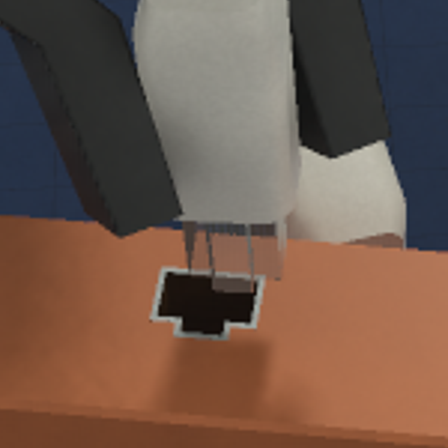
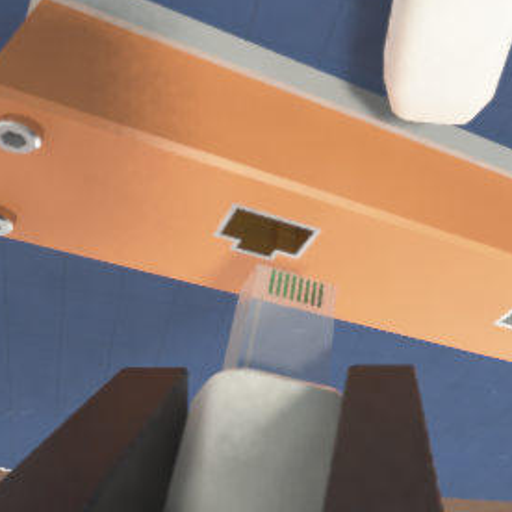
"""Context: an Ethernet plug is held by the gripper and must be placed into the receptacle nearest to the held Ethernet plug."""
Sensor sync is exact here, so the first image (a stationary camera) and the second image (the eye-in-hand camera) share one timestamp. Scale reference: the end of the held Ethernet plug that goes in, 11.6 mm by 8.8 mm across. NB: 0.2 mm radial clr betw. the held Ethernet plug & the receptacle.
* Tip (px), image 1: (238, 258)
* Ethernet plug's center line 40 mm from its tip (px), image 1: (213, 43)
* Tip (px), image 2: (289, 285)
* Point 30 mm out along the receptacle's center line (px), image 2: (229, 466)
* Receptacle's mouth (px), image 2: (267, 232)
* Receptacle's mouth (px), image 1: (208, 297)

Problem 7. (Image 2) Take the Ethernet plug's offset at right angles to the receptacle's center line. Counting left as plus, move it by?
4.1 mm

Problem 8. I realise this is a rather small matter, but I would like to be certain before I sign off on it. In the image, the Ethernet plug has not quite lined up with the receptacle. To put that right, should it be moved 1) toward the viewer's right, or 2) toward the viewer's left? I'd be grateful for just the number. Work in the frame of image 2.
2
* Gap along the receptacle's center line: 7.8 mm
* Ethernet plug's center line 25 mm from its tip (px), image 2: (255, 498)
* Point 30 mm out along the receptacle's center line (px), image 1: (197, 144)
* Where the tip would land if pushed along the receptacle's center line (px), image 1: (240, 296)
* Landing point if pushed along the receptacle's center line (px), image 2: (295, 237)
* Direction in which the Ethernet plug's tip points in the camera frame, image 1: [0.00, 0.71, 0.70]

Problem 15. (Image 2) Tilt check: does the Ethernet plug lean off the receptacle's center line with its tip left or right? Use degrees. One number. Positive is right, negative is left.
2
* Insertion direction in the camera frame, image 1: [-0.03, 0.71, 0.70]
